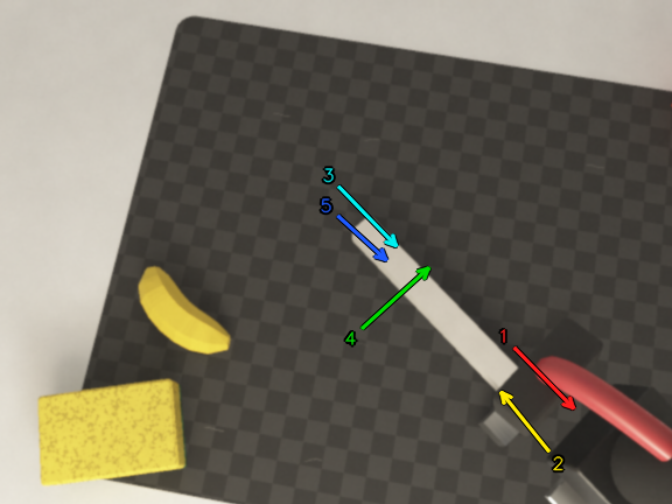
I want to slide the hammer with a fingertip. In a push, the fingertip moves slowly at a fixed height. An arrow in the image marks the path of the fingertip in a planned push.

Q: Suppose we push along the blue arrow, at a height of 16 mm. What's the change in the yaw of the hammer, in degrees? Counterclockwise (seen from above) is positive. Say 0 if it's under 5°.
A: 0
